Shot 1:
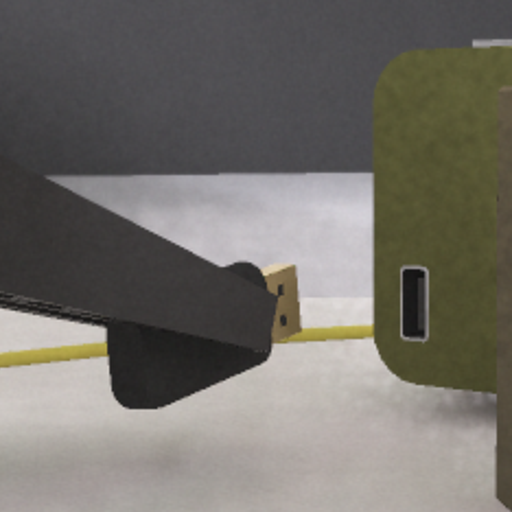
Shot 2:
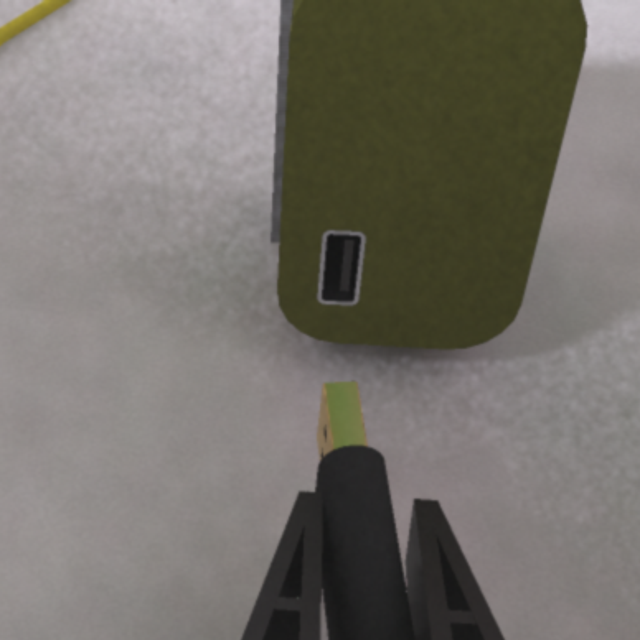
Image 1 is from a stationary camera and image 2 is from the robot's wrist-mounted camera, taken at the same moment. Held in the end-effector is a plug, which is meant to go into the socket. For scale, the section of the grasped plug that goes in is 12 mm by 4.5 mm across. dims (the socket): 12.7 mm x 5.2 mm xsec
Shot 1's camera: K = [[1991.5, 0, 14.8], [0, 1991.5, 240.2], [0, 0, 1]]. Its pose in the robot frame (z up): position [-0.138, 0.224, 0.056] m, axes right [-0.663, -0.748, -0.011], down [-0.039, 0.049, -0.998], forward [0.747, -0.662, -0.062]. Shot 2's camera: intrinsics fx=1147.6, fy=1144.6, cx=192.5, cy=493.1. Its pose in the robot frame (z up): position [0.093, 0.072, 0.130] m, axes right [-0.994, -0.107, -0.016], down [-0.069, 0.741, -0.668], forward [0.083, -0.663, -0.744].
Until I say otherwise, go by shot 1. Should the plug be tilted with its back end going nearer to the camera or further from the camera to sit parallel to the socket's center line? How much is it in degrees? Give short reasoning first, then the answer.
Tip at (288, 297)
30 mm back along its center line: (189, 337)
If it were straight, that would be at (167, 310)
The difference has a component of 16.7 px nearer to the camera
At about 4.44 px/mm, that's 16.7 / 4.44 = 3.8 mm
Its back end leans asin(3.8 / 30) = 7° that way, so its tip points further from the camera
Answer: Further, 7 deg
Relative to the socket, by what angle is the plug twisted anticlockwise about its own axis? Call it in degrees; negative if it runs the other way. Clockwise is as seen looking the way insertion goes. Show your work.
Across its tip, its midline runs from (285, 263) to (291, 331)
Matched to the socket, that would run from (285, 263) to (291, 331)
So it's rolled about 0°
Answer: 0
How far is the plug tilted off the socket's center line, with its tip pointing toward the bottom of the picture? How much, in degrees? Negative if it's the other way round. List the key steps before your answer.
Tip at (288, 297)
30 mm back along its center line: (189, 337)
If it were straight, that would be at (167, 310)
The difference has a component of 29.1 px toward the bottom of the picture
At about 6.17 px/mm, that's 29.1 / 6.17 = 4.7 mm
Its back end leans asin(4.7 / 30) = 9° that way, so its tip points toward the top of the picture
Answer: -9
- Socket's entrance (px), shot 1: (414, 303)
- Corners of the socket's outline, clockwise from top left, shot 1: (403, 268), (426, 269), (425, 338), (402, 336)
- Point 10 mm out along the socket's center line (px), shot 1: (380, 307)
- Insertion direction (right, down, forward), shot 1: [0.75, -0.05, 0.66]
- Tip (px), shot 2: (336, 409)
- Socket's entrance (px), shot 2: (340, 268)
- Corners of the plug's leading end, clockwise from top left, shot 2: (322, 381), (357, 379), (349, 436), (316, 437)
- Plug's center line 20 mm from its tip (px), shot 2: (354, 538)
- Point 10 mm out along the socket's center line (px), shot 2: (339, 309)
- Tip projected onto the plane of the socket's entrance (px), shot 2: (341, 250)
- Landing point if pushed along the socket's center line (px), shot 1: (413, 284)
